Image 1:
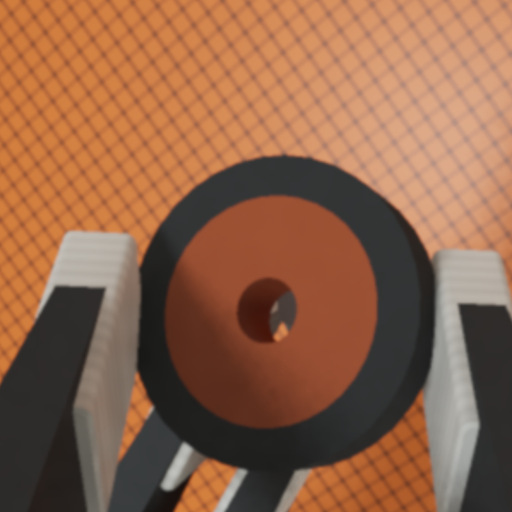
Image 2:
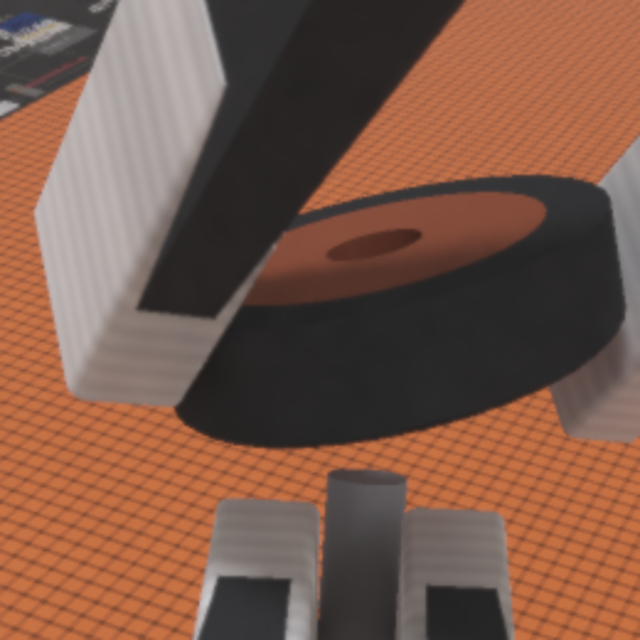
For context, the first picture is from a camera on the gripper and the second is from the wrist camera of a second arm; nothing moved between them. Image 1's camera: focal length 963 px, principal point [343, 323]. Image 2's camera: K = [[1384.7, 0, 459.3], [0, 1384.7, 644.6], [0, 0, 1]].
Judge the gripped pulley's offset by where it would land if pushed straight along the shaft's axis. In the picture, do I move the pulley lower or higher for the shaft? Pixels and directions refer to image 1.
Move it higher in the picture.
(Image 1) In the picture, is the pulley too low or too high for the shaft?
It's too low in the picture.
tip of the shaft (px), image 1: [302, 304]
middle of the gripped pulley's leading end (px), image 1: [298, 319]
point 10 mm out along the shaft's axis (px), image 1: [299, 294]
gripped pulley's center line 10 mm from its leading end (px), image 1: [269, 311]
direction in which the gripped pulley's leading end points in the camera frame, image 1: [0.36, 0.12, 0.93]
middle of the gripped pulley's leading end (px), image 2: [399, 355]
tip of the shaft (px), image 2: [367, 476]
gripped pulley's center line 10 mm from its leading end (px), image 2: [376, 253]
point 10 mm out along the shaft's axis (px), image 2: [374, 377]
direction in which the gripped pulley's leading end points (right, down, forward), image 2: [0.20, 0.85, 0.49]
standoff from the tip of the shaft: 12.8 mm
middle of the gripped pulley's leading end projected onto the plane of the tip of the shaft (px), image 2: [389, 485]
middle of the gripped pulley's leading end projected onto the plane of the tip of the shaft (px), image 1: [302, 330]
